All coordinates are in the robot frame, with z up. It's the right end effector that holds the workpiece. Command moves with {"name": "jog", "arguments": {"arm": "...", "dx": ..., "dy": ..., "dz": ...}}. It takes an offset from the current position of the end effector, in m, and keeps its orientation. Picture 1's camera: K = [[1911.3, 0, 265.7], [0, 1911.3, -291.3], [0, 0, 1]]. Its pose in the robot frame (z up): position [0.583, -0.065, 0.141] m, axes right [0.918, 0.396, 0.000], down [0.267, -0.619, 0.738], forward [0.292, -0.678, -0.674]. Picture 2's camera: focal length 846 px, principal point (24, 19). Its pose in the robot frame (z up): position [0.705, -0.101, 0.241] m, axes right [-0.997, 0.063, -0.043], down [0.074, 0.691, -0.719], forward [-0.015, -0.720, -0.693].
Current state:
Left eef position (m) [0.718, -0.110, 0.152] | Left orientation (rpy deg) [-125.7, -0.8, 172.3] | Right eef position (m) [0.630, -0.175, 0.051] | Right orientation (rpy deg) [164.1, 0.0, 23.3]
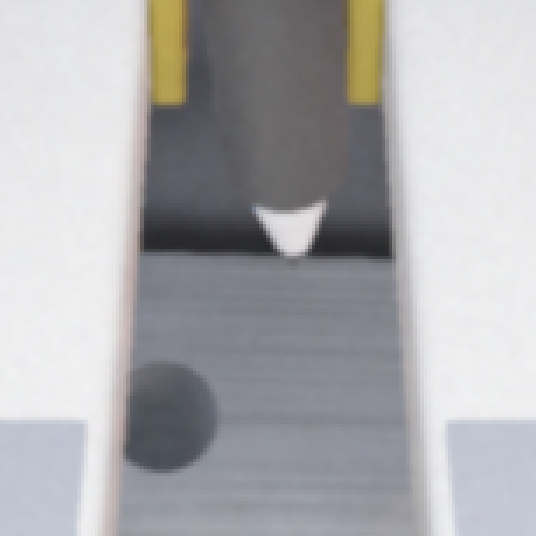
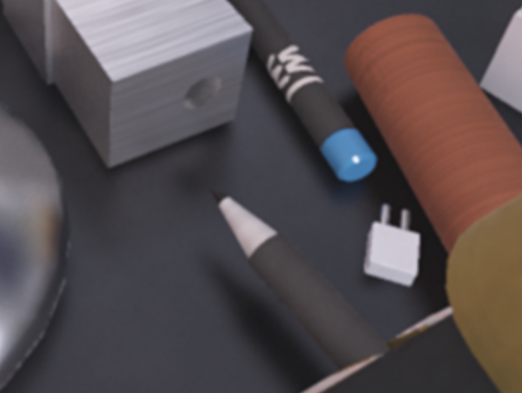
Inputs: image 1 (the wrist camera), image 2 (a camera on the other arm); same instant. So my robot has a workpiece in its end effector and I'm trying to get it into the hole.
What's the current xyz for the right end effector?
[0.630, -0.175, 0.051]
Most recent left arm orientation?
[-125.7, -0.8, 172.3]
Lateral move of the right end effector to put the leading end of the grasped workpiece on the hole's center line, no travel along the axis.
{"name": "jog", "arguments": {"arm": "right", "dx": -0.012, "dy": -0.004, "dz": 0.005}}
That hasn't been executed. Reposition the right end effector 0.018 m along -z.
{"name": "jog", "arguments": {"arm": "right", "dx": 0.000, "dy": 0.000, "dz": -0.018}}
